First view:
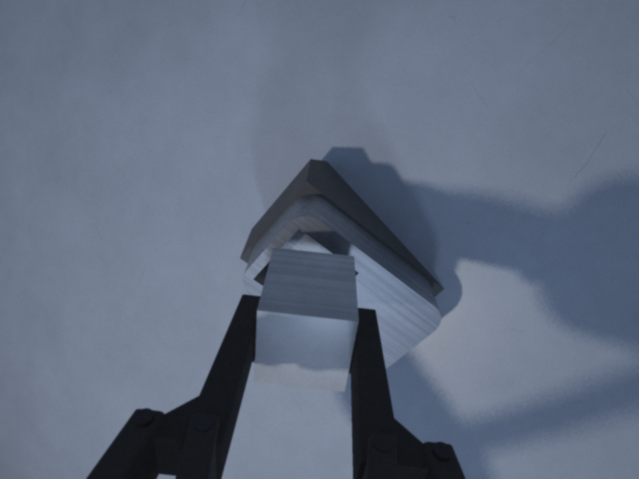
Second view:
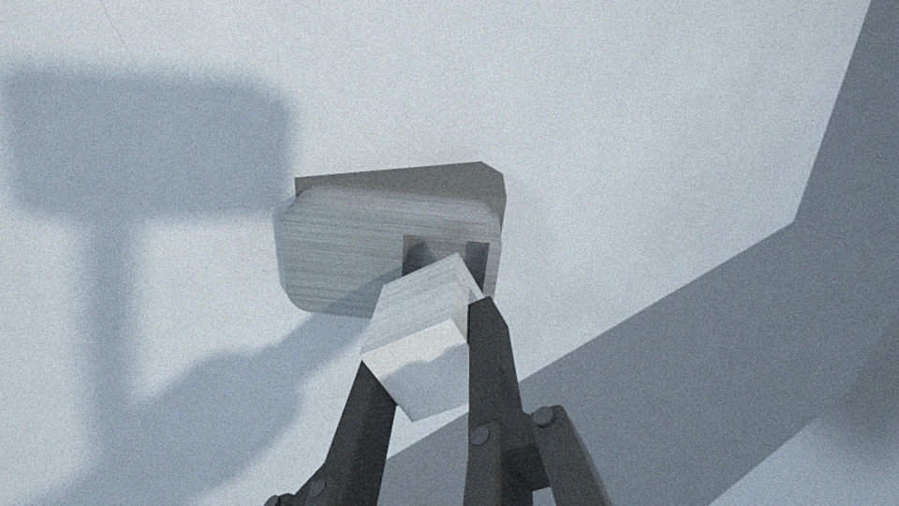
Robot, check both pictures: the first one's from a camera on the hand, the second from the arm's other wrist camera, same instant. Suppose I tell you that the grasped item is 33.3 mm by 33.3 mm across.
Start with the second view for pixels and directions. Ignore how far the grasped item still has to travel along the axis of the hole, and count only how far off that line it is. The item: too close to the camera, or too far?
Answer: Too far
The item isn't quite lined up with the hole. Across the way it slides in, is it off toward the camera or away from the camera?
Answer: away
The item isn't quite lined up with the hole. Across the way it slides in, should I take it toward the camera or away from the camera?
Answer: toward
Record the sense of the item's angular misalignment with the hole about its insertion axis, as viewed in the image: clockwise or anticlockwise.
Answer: anticlockwise
